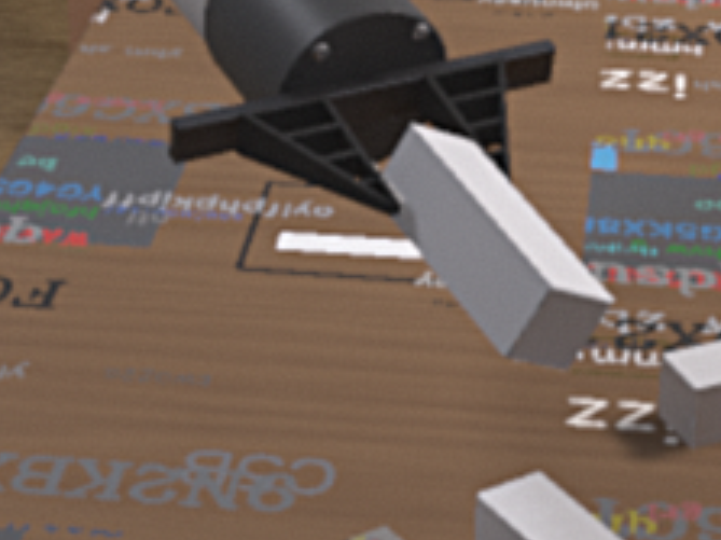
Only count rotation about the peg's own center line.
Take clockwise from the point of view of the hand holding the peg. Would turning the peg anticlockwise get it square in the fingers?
No
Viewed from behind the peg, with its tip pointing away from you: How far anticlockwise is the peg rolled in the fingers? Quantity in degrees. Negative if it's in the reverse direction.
28
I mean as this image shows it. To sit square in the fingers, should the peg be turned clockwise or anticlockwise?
Anticlockwise
